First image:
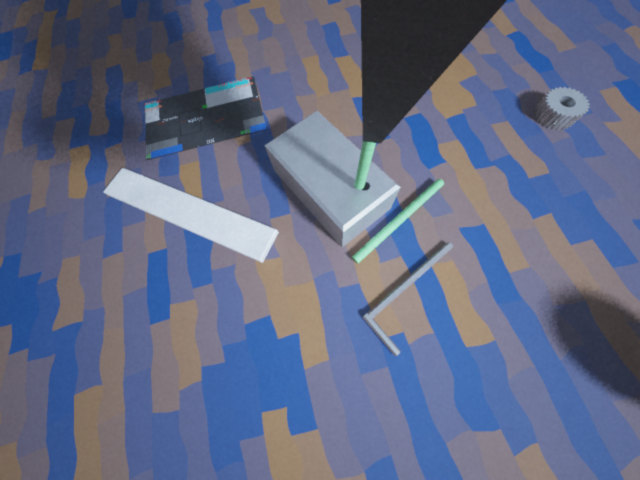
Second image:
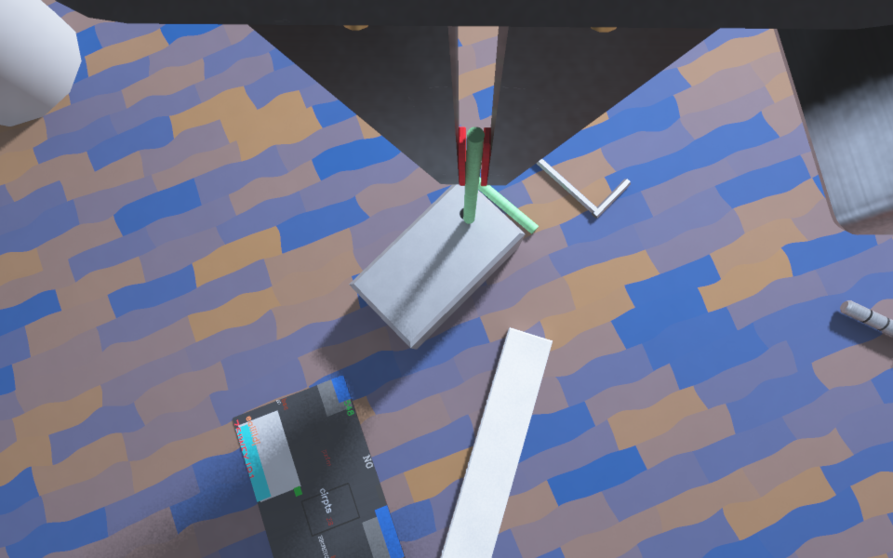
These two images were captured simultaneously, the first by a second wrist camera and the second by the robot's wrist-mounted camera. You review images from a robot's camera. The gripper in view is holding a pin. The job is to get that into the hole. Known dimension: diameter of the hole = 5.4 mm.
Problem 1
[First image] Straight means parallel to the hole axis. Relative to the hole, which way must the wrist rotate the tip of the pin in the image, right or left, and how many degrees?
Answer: Right, 2 degrees
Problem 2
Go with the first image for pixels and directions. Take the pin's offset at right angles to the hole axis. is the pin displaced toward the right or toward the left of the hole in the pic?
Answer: toward the left
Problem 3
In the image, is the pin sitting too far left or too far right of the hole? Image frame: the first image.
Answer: Left
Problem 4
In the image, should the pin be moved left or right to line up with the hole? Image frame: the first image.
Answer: Right
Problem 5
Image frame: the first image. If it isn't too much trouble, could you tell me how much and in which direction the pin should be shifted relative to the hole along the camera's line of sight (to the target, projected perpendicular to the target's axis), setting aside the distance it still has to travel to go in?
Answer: 2 mm away from the camera
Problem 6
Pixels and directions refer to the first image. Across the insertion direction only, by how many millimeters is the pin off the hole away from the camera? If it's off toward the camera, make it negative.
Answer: -2 mm
